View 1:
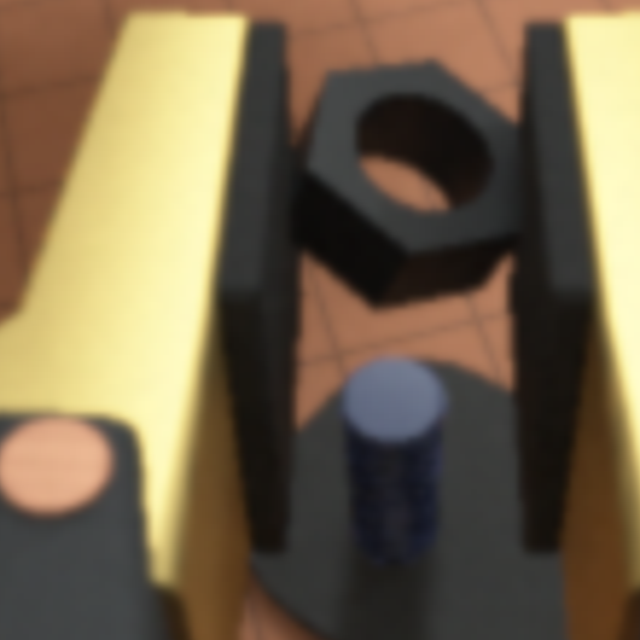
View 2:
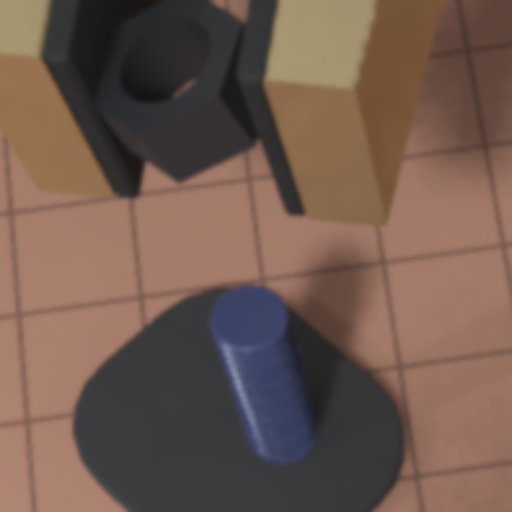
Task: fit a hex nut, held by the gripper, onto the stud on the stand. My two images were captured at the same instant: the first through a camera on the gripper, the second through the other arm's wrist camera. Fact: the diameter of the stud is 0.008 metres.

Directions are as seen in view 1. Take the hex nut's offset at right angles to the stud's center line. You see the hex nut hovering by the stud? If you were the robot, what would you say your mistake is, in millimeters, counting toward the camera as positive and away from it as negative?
+2.8 mm
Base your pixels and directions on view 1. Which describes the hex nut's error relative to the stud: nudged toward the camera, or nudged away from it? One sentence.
It's nudged toward the camera.
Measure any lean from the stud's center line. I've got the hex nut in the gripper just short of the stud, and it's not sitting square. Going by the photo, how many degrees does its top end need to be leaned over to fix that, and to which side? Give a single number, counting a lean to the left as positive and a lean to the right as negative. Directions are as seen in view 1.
19°
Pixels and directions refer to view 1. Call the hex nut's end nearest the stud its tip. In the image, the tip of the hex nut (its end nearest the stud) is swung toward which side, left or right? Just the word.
left
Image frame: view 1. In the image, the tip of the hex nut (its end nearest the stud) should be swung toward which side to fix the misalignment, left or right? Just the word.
right
